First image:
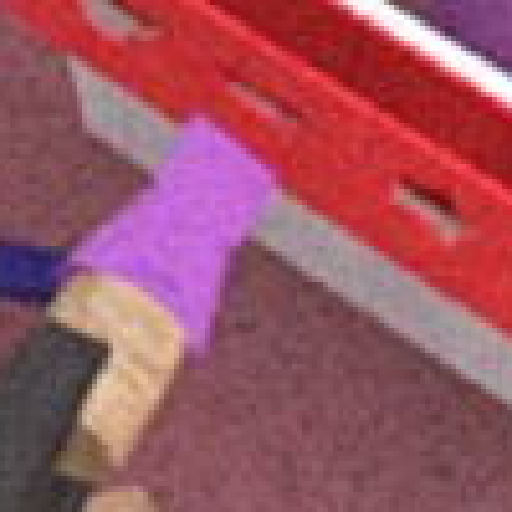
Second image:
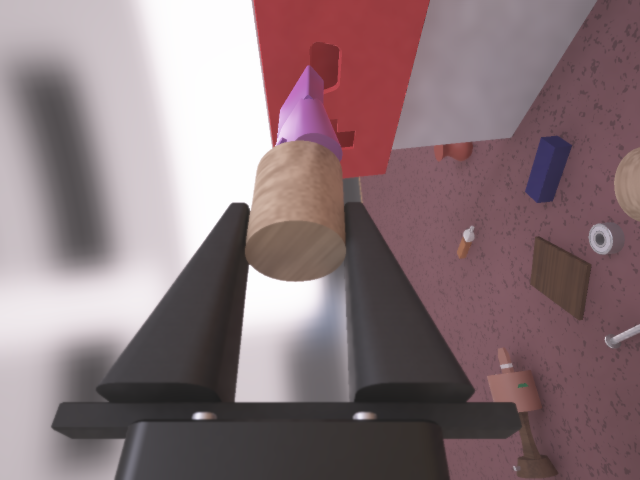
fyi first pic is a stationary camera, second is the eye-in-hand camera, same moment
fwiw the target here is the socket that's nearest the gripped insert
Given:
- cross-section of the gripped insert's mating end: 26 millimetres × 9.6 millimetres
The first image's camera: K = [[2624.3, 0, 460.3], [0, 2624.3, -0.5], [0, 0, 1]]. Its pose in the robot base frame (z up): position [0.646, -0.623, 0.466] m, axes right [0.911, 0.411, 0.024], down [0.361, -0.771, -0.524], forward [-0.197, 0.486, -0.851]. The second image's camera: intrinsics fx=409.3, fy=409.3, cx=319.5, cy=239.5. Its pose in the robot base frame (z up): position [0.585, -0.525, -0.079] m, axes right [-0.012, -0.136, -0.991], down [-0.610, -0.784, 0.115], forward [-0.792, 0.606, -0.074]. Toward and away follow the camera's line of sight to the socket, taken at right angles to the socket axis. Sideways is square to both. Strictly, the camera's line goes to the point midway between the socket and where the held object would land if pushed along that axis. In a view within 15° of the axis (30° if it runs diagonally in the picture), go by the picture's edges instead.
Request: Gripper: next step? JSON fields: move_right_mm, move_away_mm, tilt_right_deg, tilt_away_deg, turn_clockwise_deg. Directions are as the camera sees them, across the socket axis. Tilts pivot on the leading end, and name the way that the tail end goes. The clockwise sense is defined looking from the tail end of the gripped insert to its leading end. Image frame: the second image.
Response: {"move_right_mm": 11.9, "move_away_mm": 8.4, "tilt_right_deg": 6, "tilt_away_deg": 12, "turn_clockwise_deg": -31}
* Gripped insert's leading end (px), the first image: [228, 151]
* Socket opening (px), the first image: [260, 103]
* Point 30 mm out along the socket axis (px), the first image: [186, 190]
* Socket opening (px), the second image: [325, 70]
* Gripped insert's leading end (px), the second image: [302, 92]
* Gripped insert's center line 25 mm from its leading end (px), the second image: [301, 128]
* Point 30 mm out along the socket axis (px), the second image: [335, 117]
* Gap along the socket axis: 20.5 mm
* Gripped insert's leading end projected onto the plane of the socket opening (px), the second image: [297, 60]
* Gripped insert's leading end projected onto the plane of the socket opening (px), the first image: [279, 90]
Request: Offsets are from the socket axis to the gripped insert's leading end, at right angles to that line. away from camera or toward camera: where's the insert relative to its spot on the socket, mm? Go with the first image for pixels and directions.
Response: toward camera, 14.5 mm
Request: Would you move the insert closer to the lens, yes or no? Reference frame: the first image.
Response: No
